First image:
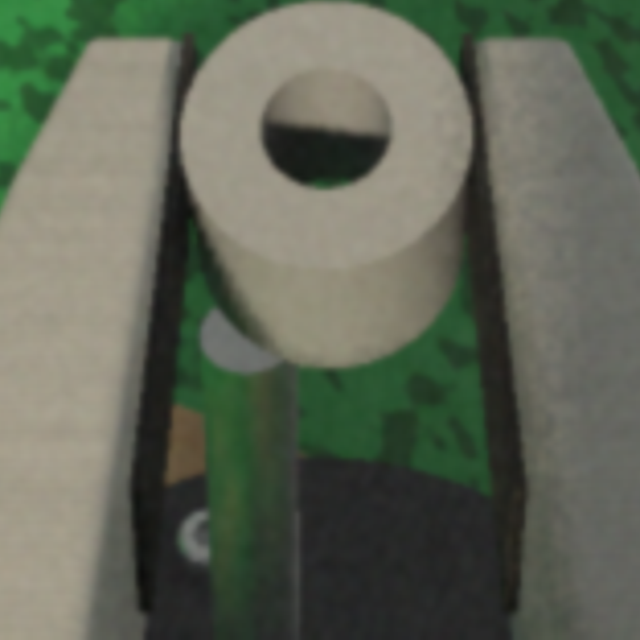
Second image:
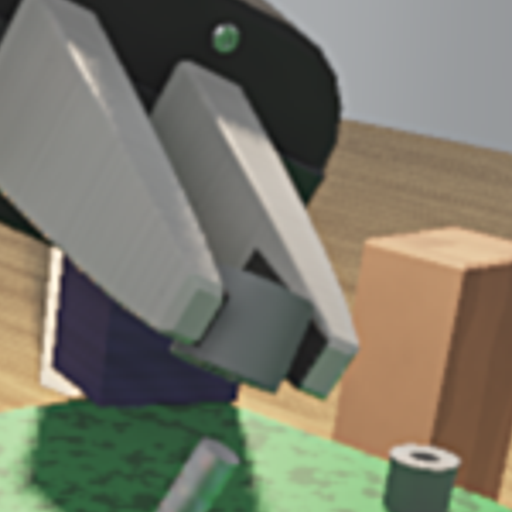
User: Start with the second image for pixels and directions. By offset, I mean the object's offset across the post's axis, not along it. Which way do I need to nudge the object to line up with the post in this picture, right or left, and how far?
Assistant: Right, 5.7 mm
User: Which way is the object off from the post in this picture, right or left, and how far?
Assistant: Left, 5.7 mm
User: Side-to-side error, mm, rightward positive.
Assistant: -5.7 mm
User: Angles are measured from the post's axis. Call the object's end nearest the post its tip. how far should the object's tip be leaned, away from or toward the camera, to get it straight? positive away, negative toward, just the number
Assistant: +18°
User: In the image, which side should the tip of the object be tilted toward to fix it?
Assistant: Left
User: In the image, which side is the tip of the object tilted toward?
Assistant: Right
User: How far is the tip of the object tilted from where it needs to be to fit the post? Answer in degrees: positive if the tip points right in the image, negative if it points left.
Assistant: +9°
